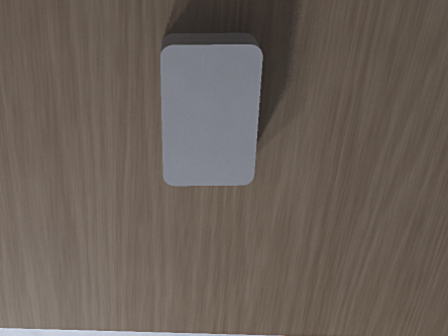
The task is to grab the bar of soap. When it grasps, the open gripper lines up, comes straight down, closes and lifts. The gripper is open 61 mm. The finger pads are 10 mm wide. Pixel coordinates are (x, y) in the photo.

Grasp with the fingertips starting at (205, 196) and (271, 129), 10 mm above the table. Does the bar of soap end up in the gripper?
No.
